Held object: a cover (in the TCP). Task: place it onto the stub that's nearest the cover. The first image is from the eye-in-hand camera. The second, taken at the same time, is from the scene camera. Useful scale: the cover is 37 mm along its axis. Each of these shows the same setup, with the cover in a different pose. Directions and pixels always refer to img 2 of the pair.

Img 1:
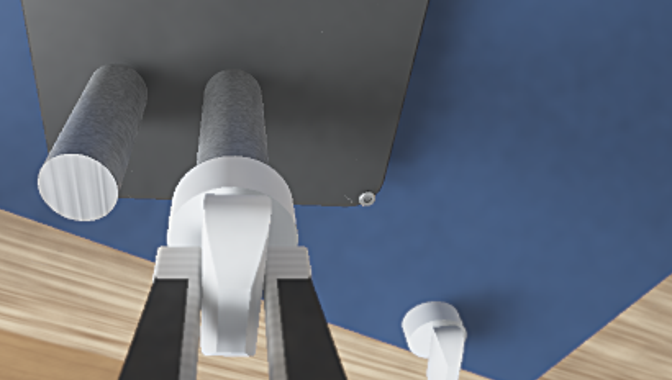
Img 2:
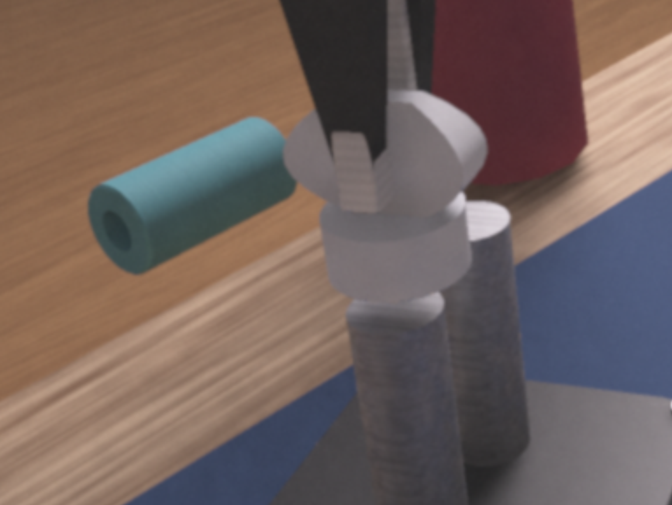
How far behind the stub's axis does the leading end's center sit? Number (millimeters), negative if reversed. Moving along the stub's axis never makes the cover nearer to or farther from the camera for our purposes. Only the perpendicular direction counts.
-1.0

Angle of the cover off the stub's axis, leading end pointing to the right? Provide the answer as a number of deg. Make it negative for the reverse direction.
0

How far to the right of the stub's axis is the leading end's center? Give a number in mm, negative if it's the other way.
2.2

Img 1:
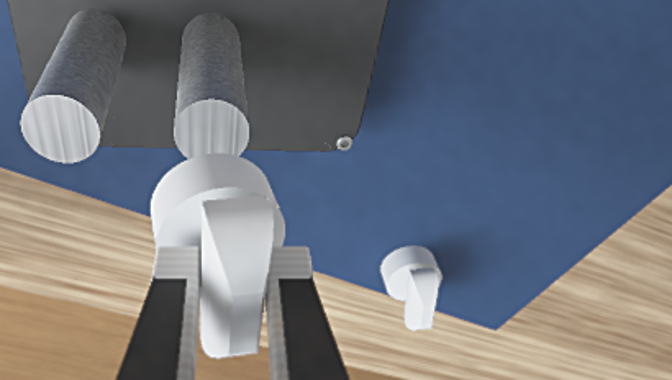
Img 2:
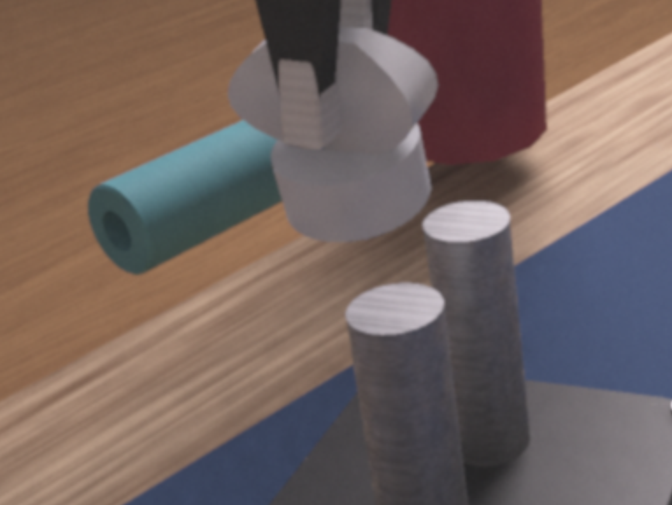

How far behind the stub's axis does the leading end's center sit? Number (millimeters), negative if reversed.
2.2

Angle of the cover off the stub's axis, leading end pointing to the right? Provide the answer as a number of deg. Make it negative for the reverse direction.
4

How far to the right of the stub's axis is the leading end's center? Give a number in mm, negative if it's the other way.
-4.0
